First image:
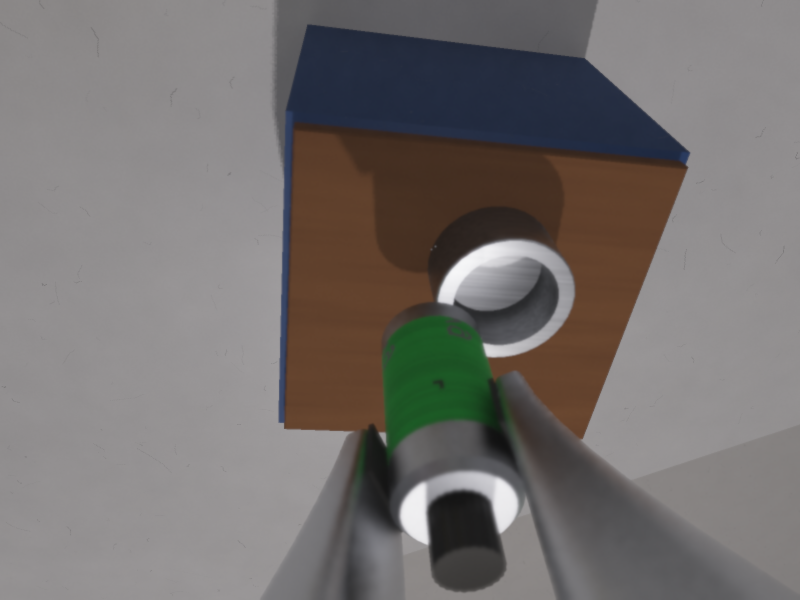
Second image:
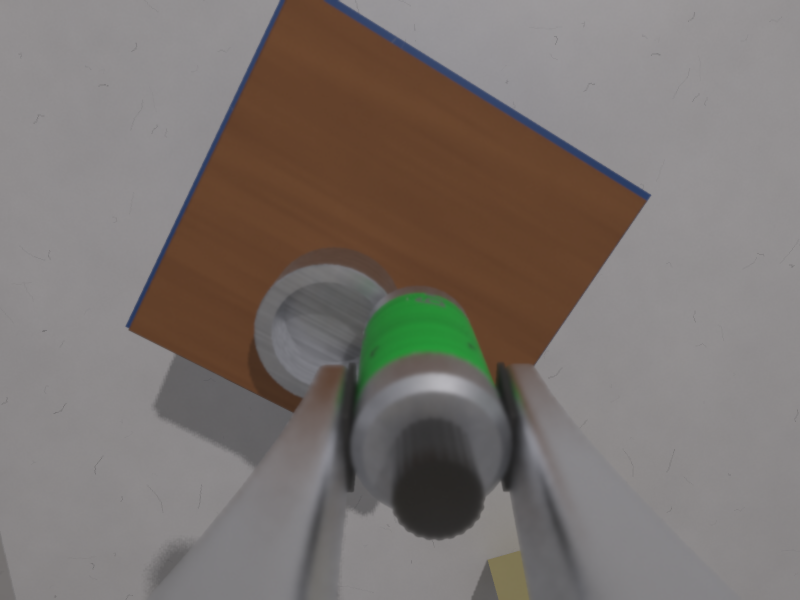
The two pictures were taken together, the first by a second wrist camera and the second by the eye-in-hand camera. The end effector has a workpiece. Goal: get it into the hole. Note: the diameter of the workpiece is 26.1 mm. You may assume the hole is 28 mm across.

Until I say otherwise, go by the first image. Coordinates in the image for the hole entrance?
(506, 302)
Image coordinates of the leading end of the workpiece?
(430, 338)
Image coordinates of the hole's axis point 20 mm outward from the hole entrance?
(525, 349)
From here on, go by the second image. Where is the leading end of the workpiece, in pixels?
(417, 334)
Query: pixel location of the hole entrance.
(328, 336)
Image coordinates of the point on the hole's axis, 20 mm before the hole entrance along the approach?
(317, 368)
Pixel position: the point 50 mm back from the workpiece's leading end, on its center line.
(430, 439)
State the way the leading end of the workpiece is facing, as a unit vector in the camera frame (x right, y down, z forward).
[-0.02, -0.28, 0.96]
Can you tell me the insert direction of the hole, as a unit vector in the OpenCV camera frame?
[-0.01, -0.28, 0.96]
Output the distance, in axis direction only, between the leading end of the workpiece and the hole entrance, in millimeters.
1.6 mm
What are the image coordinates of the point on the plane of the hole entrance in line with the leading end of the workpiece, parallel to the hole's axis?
(416, 332)
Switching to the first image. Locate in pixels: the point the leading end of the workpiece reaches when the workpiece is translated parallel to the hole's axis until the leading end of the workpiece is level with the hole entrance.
(429, 335)
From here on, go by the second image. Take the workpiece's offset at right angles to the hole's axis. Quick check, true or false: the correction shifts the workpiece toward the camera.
False
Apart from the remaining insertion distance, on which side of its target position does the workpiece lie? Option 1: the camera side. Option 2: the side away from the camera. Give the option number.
1
